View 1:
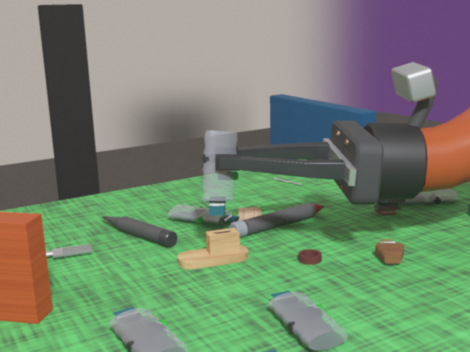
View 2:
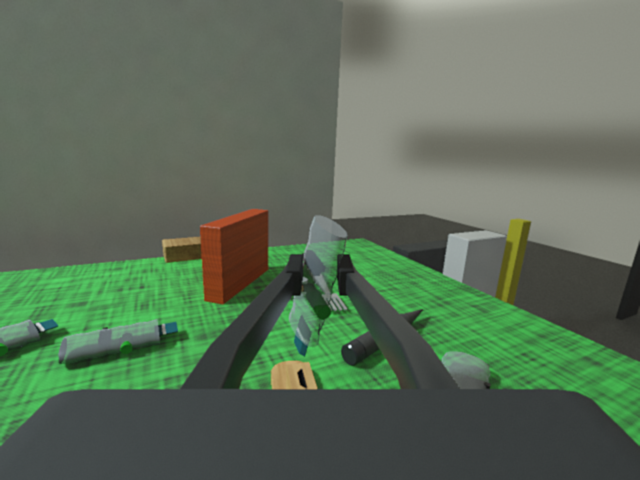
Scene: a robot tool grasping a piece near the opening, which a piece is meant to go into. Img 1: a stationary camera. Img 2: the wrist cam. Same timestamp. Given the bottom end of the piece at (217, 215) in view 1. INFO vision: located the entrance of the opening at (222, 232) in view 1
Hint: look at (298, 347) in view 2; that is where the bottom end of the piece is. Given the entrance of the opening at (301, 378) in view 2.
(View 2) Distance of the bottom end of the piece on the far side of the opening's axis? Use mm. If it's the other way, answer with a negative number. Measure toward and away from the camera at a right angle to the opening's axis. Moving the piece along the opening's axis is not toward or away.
4.3
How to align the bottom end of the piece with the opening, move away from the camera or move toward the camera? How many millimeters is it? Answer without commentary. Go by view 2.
Toward, 4.3 mm
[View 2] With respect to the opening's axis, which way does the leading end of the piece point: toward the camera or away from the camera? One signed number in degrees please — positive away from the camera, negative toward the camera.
5.6
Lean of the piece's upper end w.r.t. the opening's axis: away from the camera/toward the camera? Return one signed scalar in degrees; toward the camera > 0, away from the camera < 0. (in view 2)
5.6
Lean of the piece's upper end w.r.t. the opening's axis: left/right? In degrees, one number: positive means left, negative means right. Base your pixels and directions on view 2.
-10.8
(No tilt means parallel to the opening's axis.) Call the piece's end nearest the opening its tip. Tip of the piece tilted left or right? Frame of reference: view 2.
Left
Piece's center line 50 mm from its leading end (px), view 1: (220, 162)
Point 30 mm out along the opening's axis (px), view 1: (221, 202)
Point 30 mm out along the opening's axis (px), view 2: (302, 334)
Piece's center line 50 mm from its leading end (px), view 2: (317, 275)
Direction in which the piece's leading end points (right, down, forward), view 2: [-0.23, 0.91, 0.34]
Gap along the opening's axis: 18.5 mm
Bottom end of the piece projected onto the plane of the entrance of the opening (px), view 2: (297, 373)
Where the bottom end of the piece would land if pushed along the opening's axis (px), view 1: (218, 233)
